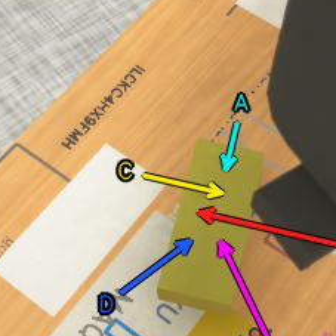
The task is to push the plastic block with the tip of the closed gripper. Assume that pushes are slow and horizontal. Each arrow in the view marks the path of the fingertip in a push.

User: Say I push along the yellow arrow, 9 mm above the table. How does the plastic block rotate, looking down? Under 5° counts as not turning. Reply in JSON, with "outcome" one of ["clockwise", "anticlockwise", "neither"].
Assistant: {"outcome": "clockwise"}
